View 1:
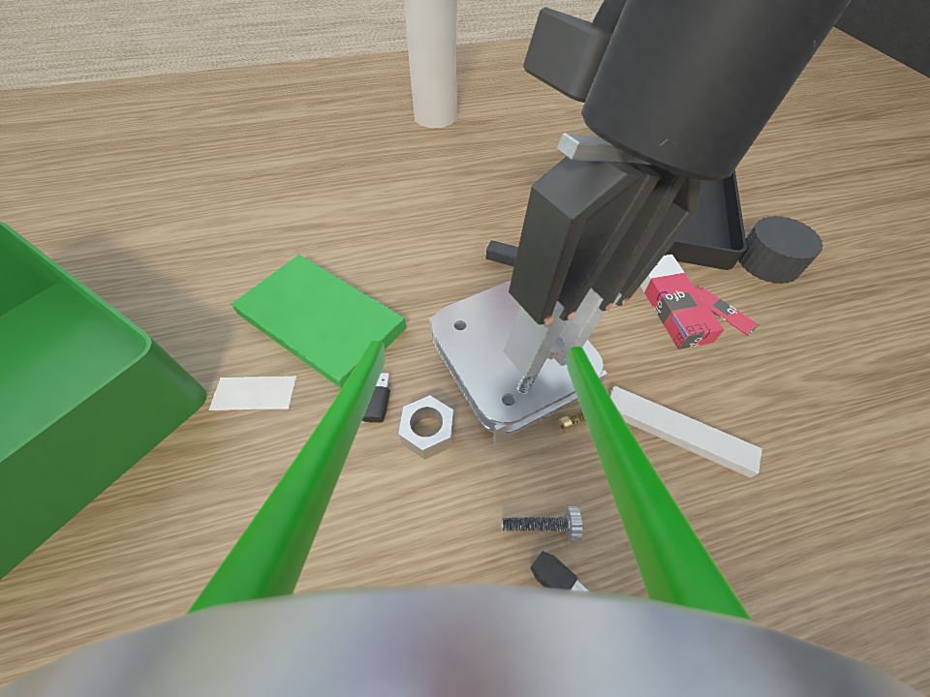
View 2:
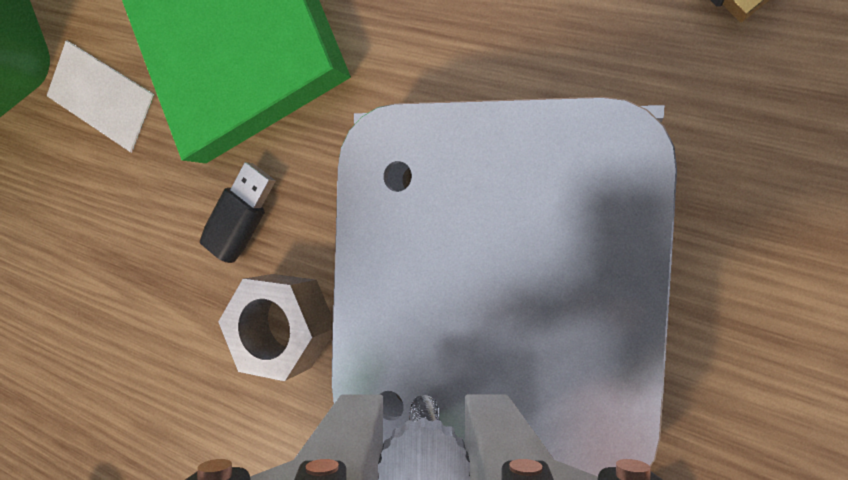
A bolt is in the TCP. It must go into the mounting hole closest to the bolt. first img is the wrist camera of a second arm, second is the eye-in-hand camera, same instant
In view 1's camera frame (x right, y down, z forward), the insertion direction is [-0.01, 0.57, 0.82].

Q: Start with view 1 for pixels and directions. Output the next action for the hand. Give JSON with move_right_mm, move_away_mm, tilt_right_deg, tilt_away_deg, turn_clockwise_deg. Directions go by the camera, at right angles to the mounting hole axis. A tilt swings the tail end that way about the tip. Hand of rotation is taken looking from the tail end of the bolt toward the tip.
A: {"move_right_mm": -7.4, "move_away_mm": -8.2, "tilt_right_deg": -13, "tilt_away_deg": -15, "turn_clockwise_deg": 0}
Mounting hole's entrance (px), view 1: [508, 399]
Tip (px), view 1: [522, 389]
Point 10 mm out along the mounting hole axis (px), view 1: [509, 391]
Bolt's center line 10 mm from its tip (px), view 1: [528, 378]
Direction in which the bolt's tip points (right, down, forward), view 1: [-0.27, 0.71, 0.65]
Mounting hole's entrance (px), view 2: [389, 405]
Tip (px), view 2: [424, 408]
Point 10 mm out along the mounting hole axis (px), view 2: [375, 417]
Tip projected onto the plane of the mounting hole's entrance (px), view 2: [425, 406]
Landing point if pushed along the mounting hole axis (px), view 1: [522, 390]
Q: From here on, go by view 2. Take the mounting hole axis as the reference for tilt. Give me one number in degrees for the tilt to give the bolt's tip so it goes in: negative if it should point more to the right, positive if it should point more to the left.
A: -20°
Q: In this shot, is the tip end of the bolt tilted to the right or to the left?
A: It's tilted to the left.
